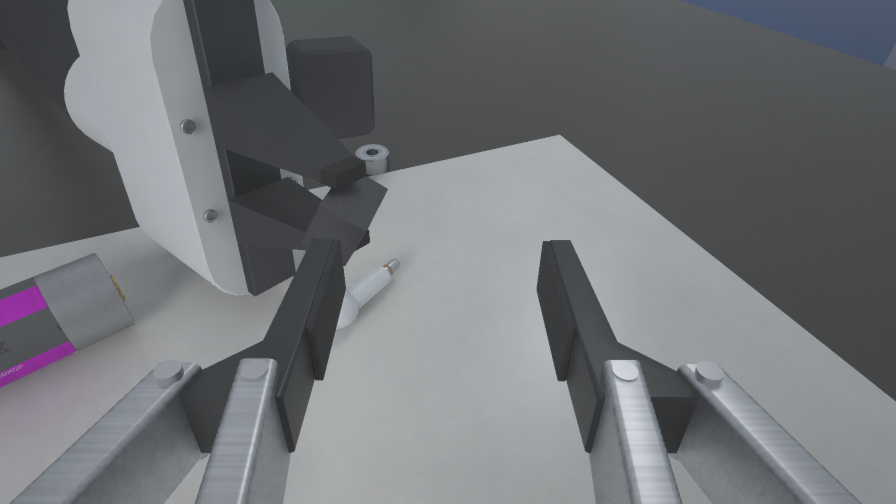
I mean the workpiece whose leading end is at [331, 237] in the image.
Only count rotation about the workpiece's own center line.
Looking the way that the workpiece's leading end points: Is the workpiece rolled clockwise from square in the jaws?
No

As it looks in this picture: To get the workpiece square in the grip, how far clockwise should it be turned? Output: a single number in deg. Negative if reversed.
-29

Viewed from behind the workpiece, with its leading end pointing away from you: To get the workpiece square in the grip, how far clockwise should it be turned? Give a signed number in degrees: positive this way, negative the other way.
29

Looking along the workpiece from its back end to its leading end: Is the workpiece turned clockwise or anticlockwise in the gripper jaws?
Anticlockwise

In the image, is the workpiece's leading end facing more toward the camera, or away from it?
Toward
